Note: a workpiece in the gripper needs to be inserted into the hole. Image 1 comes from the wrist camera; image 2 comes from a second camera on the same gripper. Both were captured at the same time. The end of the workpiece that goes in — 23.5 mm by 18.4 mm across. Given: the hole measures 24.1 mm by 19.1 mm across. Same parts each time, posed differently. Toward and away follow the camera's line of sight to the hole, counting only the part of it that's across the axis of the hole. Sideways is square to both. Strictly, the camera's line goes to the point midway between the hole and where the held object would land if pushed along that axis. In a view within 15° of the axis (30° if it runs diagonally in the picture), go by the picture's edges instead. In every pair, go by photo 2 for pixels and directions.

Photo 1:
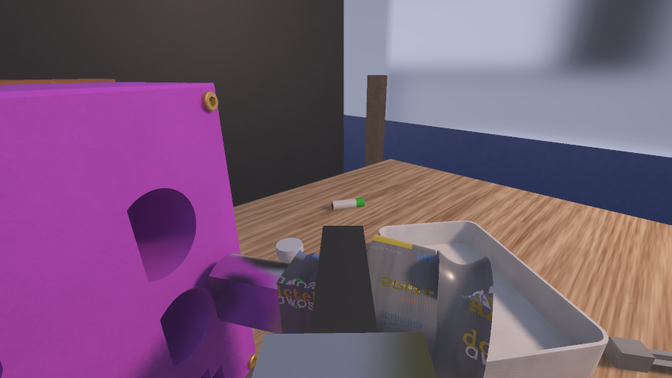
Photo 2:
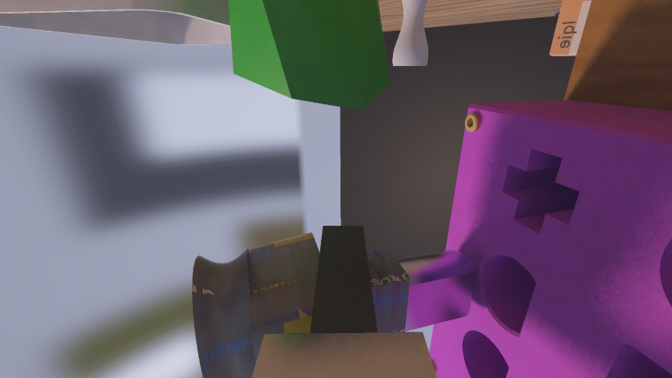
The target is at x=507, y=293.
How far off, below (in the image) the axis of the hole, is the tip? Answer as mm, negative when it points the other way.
-7.0

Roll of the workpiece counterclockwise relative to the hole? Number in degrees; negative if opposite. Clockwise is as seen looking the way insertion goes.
1

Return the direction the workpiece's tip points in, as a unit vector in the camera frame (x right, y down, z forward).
[0.96, -0.11, 0.26]

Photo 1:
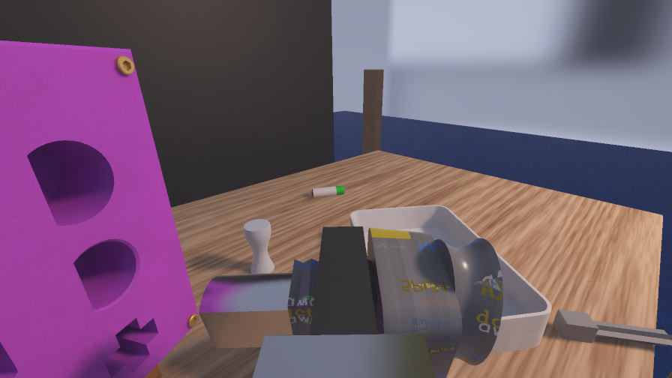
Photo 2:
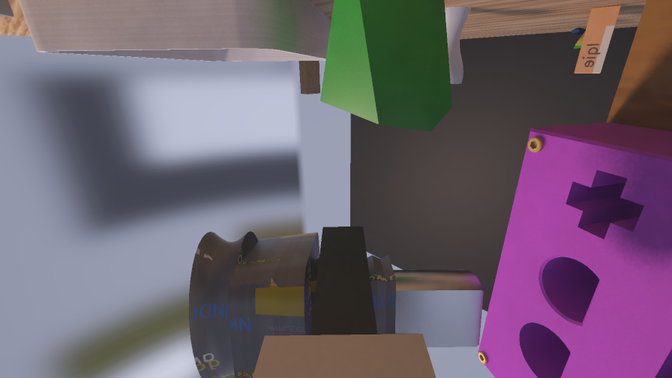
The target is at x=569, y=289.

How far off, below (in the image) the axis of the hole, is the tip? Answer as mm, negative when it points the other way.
-2.7

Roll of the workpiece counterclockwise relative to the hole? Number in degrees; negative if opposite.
12

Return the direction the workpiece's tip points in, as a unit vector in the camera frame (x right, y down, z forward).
[1.00, -0.01, -0.01]
